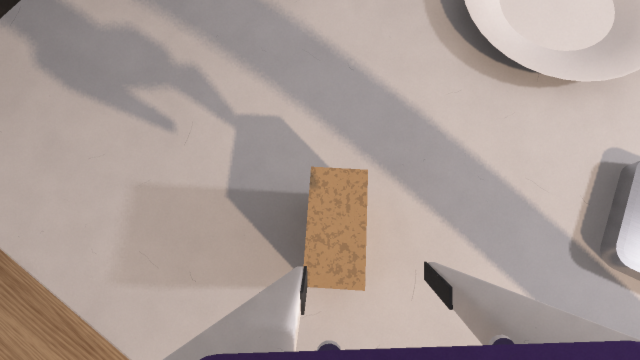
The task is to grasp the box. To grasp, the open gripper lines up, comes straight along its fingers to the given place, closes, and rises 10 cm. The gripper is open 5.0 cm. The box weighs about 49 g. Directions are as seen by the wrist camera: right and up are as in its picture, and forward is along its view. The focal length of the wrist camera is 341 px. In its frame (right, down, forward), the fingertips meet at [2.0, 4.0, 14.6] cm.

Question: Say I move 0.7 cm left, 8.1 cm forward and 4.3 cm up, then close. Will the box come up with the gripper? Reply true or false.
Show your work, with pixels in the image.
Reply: Open fingertips: [300, 175] and [375, 173]
Their height above the table: 6.2 cm
Way in: clear.
The fingers overlap it by 1.4 cm from their tips.
Width at the pads: 3.6 cm
Once gripped, the pads press on it head-on.
Weight: about 49 g
Center of mass: [335, 233]
The pads can hold that.
Answer: true

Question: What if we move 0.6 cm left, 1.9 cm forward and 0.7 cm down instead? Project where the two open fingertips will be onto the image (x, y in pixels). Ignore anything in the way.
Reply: [297, 277] and [399, 273]

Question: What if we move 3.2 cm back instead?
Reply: [303, 301] and [453, 296]
